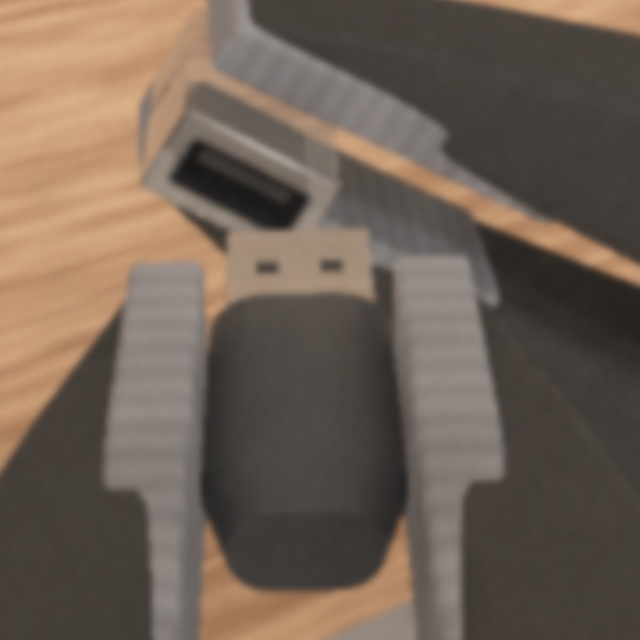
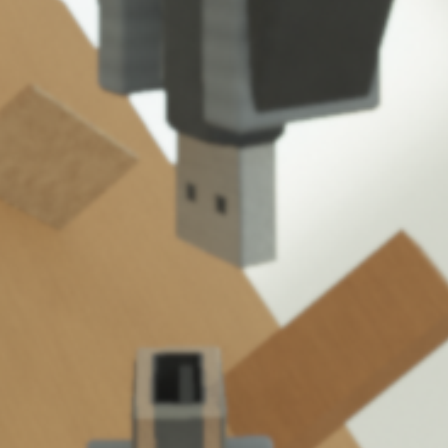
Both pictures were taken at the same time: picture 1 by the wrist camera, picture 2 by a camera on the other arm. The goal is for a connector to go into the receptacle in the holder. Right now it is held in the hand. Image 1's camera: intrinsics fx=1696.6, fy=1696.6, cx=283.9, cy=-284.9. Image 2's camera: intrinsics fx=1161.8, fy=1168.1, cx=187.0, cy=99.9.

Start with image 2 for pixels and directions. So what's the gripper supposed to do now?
Roll the connector 31.2 deg clockwise, as seen from its back end. Move the connector 5 mm to the left and 3 mm further from the camera. Then push it straight in.

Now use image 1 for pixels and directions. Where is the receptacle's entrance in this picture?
(239, 188)

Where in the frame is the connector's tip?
(298, 252)

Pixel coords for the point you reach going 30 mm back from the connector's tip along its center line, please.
(304, 496)

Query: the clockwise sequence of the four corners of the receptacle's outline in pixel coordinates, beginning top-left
(195, 137), (310, 196), (283, 237), (169, 179)

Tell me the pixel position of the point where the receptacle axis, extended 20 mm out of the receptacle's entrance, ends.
(235, 314)

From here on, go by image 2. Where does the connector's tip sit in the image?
(225, 250)

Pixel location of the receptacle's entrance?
(177, 377)

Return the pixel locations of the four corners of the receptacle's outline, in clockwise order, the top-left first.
(154, 353), (200, 352), (203, 403), (153, 404)

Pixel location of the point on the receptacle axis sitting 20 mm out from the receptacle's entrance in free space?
(174, 192)

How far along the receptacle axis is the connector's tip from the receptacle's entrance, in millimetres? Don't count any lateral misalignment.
15 mm

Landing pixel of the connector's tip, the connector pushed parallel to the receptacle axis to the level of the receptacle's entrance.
(226, 390)

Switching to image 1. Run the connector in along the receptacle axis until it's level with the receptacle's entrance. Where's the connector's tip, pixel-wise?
(296, 163)

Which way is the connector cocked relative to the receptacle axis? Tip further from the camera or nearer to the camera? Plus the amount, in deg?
0.0 deg

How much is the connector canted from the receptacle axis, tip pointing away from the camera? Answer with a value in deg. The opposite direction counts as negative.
0.0

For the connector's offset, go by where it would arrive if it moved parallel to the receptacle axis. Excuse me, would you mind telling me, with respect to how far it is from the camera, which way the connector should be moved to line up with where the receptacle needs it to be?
Farther from the camera

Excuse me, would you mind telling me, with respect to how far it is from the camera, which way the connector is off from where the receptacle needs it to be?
Too near the camera
